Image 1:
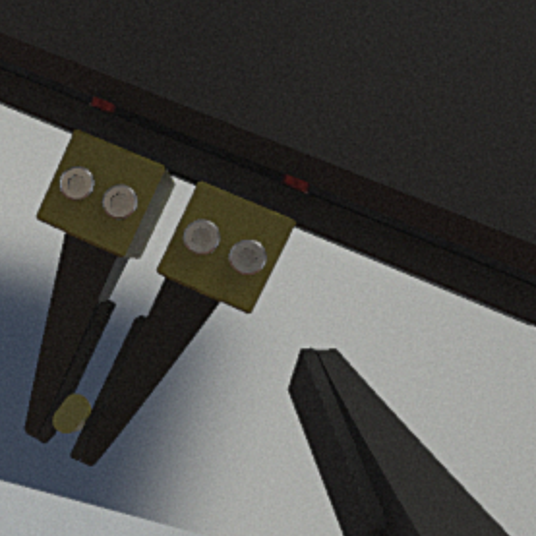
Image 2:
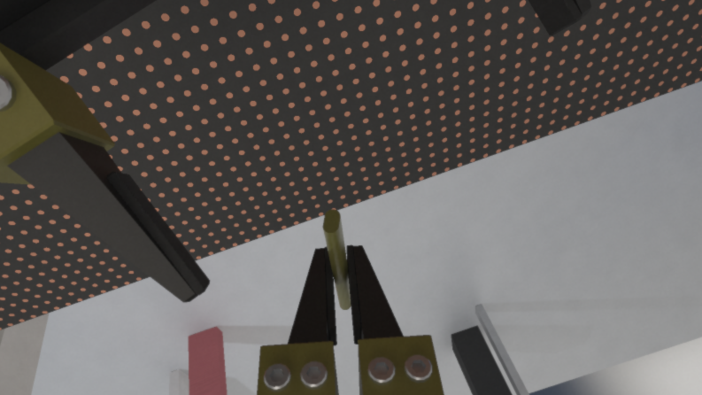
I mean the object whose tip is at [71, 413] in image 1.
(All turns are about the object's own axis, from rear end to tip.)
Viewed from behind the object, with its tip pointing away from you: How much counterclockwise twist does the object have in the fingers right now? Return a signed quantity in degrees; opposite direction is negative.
11.3
